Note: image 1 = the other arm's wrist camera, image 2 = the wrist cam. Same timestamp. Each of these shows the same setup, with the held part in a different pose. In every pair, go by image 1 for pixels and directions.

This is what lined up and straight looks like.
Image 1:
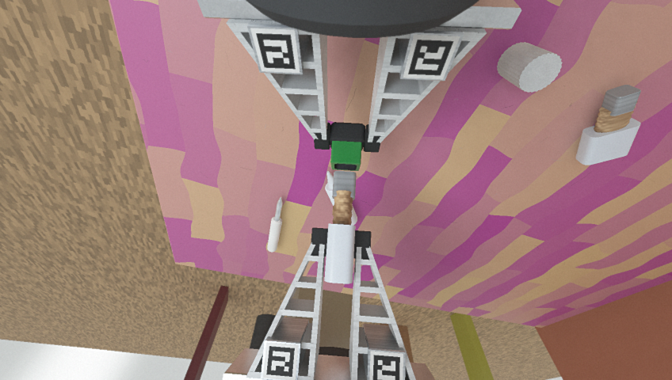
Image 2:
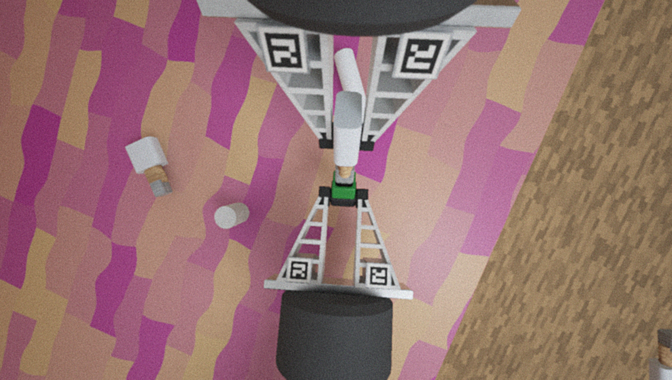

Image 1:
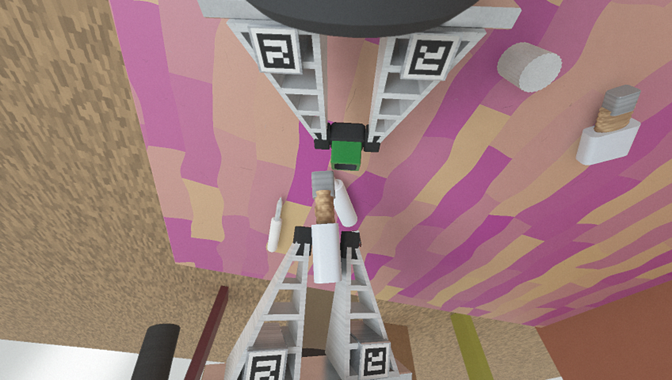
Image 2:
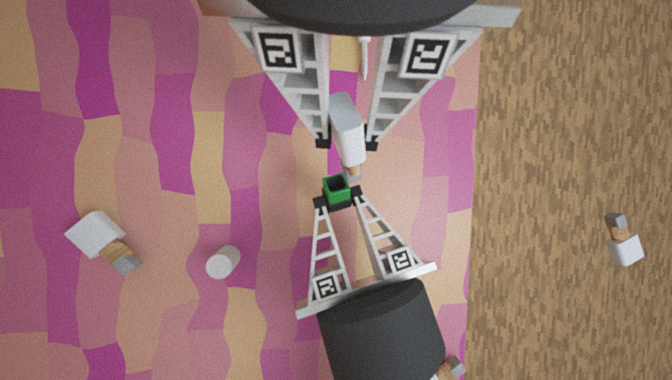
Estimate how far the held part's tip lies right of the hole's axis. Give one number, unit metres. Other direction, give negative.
-0.0131
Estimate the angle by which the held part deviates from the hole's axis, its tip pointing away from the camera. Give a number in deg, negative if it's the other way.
+1
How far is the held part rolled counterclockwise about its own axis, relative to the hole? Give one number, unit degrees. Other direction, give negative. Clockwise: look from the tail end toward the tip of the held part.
-1
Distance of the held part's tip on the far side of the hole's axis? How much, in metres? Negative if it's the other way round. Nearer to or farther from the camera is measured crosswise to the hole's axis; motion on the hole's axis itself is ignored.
+0.0005
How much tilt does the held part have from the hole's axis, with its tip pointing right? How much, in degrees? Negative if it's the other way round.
-8
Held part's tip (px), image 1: (322,173)
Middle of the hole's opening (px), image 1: (345,167)

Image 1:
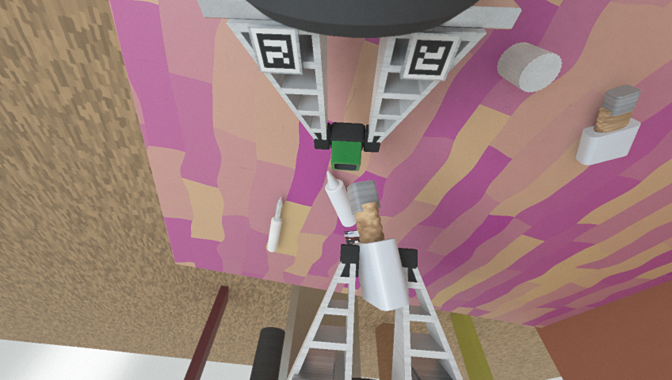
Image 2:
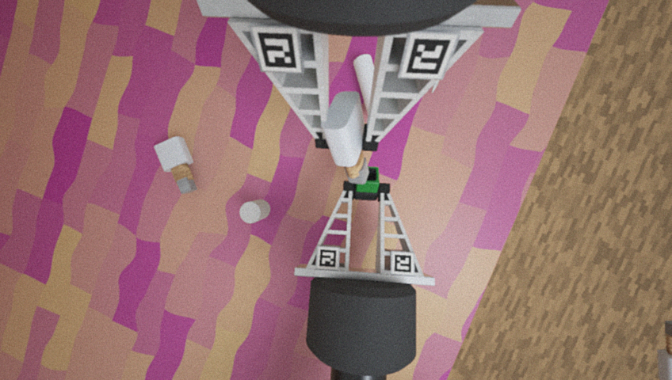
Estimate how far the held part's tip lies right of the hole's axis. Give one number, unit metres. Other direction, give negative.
+0.0089
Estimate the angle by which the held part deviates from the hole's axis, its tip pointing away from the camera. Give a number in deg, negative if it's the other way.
0
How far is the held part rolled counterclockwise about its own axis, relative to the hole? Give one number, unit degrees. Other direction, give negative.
-15
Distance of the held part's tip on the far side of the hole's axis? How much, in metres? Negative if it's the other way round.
-0.0128
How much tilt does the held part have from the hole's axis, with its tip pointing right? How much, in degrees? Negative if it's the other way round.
-14
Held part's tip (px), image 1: (360,184)
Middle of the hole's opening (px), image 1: (345,167)

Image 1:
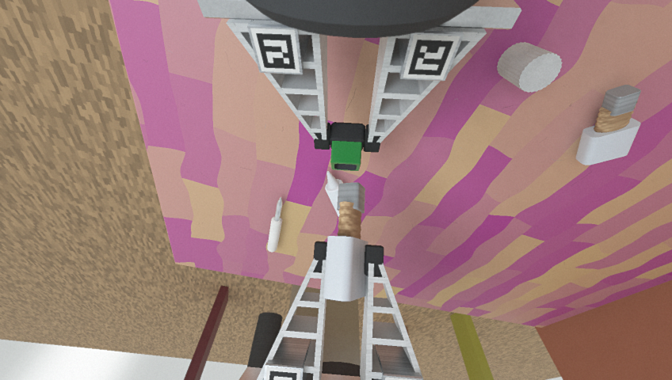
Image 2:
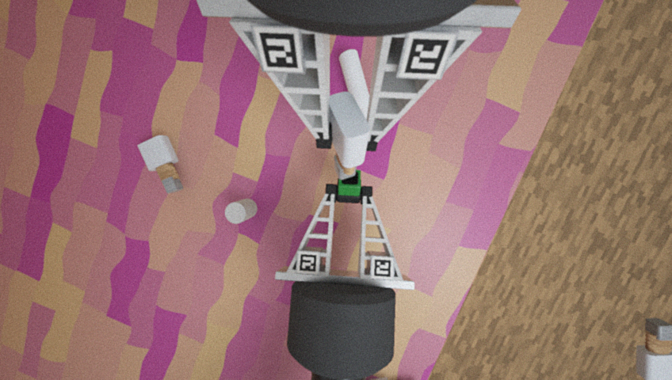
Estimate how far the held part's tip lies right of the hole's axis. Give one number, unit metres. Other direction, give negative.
+0.0045
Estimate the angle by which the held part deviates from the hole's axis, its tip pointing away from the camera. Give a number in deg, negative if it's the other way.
+7
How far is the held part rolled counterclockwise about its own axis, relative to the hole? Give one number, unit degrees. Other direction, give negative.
+24
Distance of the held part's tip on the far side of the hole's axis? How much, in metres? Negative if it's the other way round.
-0.0024
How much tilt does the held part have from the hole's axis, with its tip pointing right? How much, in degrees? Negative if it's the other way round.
0
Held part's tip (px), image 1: (352,186)
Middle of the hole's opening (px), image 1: (345,167)

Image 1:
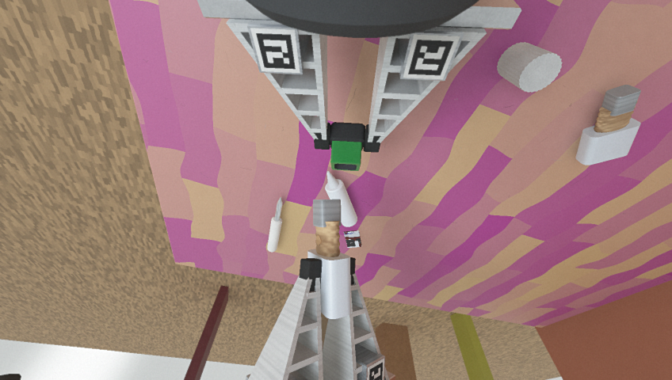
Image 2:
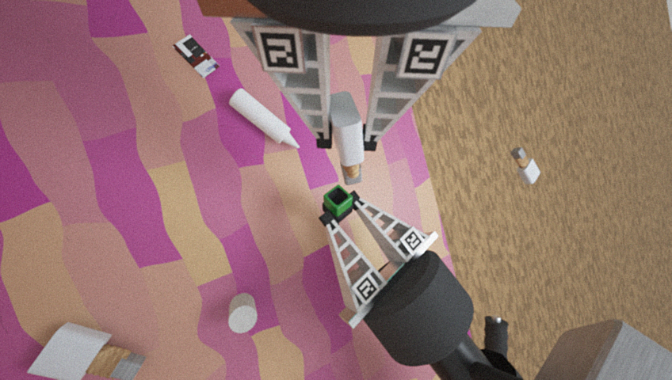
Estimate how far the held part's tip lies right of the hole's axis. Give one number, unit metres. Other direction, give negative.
-0.0096
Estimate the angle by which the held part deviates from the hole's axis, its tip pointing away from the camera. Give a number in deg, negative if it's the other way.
-7
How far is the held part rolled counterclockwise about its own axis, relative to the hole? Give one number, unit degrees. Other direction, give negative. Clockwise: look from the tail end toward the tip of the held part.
-31
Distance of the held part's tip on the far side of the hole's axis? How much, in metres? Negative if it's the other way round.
-0.0043
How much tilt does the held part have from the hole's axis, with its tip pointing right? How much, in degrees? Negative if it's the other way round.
-5
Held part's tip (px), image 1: (326,199)
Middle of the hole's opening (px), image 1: (345,167)
